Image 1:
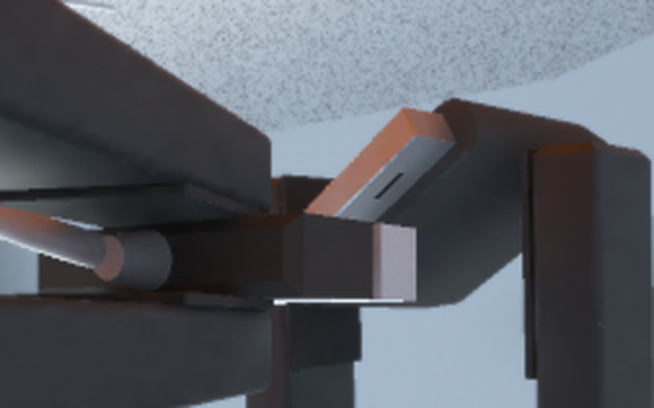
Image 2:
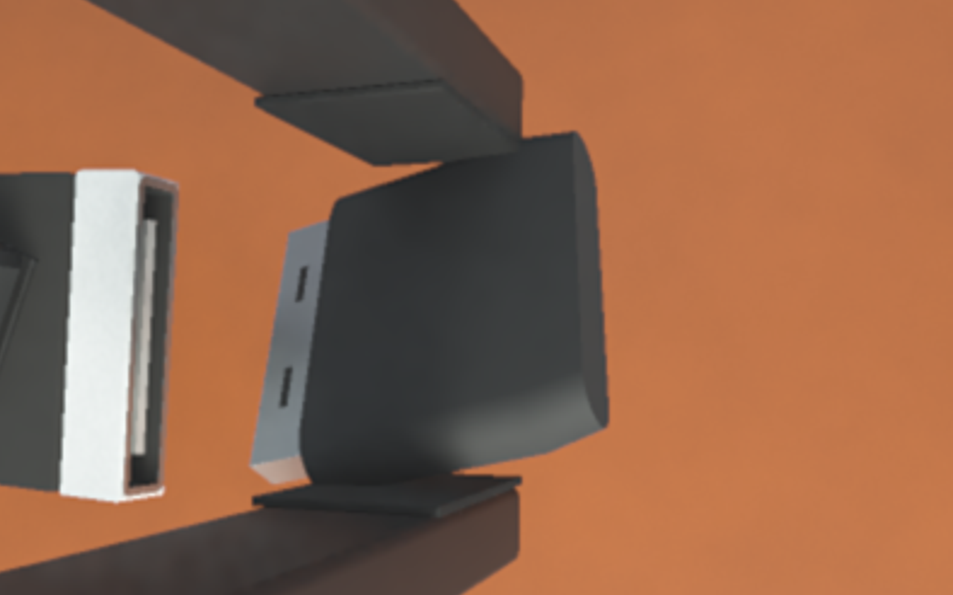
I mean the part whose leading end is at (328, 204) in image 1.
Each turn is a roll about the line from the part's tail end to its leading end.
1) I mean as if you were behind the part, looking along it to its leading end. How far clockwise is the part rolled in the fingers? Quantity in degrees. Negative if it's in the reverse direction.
31
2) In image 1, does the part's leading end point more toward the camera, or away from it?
Toward
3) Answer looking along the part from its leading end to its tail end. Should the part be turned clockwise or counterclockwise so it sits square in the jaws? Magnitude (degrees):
31° clockwise
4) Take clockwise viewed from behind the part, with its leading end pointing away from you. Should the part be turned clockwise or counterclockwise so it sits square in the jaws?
Counterclockwise
